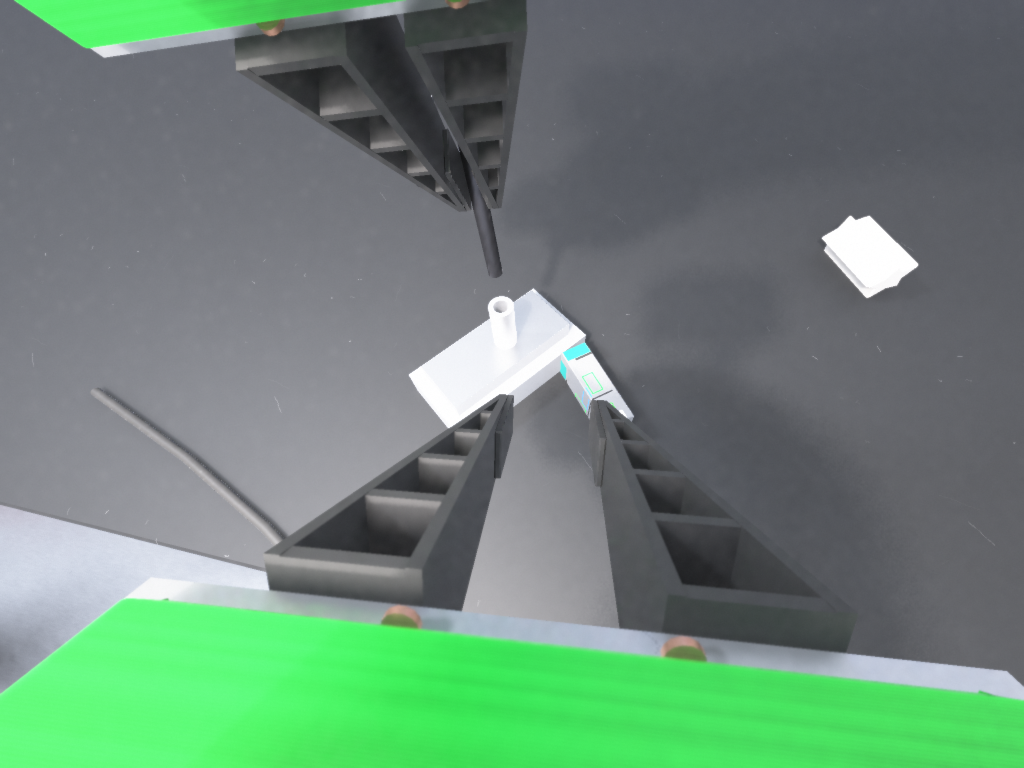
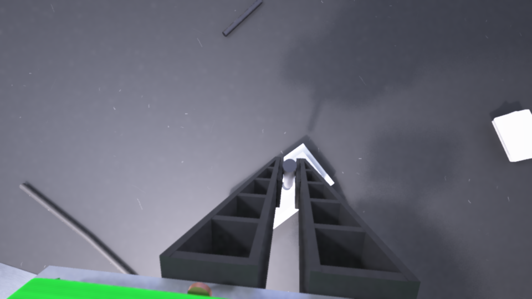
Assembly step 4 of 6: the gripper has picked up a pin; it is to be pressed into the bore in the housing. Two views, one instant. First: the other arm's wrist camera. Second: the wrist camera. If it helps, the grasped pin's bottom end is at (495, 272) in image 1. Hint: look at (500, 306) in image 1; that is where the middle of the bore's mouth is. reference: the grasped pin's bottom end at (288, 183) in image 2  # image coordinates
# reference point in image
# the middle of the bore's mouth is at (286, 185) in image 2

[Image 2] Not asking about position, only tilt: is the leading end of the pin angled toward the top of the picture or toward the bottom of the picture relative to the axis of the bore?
down

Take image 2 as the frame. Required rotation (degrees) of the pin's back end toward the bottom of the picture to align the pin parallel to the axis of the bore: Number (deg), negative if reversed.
3

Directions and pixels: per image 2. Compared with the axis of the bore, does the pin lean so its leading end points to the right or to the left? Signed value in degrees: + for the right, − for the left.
3

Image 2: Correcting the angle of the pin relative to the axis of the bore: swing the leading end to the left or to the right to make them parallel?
left
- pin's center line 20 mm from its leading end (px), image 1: (488, 241)
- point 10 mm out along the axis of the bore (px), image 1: (499, 295)
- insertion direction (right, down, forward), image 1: [0.07, 0.47, 0.88]
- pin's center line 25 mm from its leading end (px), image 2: (288, 178)
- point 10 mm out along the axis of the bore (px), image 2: (287, 184)
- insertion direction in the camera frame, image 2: [0.02, 0.22, 0.98]
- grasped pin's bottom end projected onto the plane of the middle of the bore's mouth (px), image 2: (286, 186)
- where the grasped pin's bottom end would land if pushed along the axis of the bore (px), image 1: (500, 308)

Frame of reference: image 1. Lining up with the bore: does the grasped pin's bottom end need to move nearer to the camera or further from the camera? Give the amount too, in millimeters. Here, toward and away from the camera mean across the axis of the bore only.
1 mm further

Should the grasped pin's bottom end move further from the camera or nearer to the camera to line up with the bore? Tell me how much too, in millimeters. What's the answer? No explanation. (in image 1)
1 mm further
